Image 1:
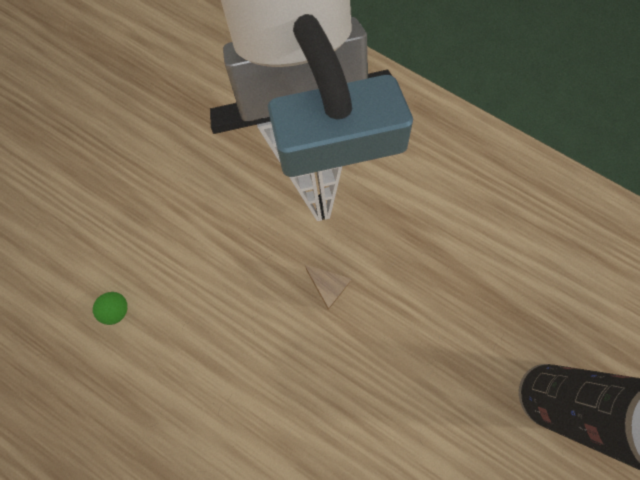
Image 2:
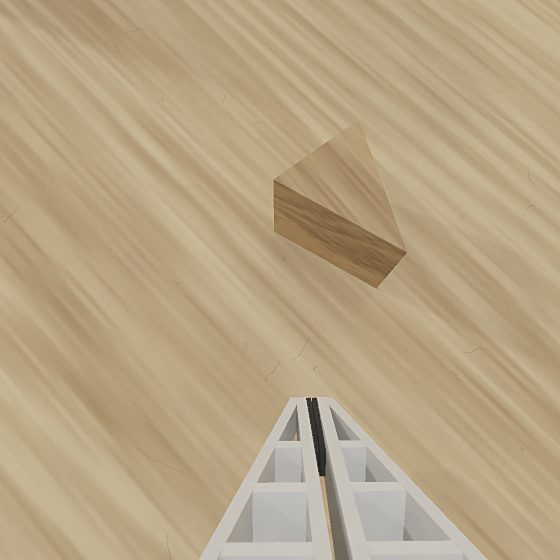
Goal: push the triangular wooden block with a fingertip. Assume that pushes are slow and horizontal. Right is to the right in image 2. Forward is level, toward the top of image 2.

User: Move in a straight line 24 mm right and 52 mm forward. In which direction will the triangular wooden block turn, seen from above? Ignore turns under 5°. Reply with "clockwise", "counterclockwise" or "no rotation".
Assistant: counterclockwise

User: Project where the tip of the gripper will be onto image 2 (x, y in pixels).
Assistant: (389, 228)

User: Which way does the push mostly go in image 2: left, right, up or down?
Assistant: up

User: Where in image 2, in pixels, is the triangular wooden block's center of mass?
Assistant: (336, 211)
